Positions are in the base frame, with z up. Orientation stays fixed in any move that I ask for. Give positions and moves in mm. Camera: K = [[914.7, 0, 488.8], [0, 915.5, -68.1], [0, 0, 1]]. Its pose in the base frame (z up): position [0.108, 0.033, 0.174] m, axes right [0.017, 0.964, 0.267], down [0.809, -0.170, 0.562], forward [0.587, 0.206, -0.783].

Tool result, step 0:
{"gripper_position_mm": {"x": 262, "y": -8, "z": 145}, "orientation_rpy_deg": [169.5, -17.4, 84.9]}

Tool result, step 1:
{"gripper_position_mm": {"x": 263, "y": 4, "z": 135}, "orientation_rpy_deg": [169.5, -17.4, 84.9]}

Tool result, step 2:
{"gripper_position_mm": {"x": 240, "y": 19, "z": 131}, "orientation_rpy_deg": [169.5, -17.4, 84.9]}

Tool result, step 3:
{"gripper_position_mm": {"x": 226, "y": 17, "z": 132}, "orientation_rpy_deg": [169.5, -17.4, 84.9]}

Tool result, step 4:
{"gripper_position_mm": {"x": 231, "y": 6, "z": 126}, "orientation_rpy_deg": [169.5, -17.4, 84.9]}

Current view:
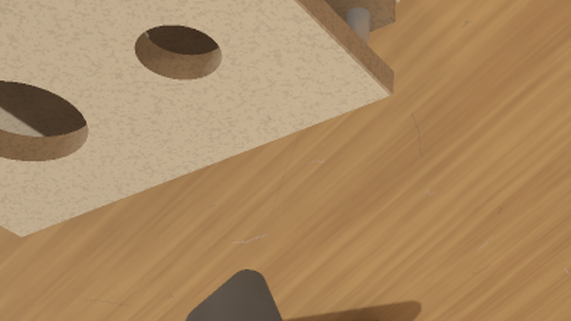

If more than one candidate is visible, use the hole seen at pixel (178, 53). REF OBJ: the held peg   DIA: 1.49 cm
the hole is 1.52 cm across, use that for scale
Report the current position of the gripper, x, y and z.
{"x": 231, "y": 6, "z": 126}
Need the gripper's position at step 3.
{"x": 226, "y": 17, "z": 132}
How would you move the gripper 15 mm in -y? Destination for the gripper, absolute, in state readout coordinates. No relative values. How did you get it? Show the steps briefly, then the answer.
Now at {"x": 231, "y": 6, "z": 126}
Move by {"x": 0, "y": -15, "z": 0}
x: 231 + 0 = 231
y: 6 - 15 = -9
z: 126 + 0 = 126
Final answer: {"x": 231, "y": -9, "z": 126}
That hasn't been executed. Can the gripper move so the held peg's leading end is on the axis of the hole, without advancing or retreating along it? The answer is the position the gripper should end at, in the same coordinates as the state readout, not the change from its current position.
{"x": 223, "y": -11, "z": 123}
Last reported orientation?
[169.5, -17.4, 84.9]
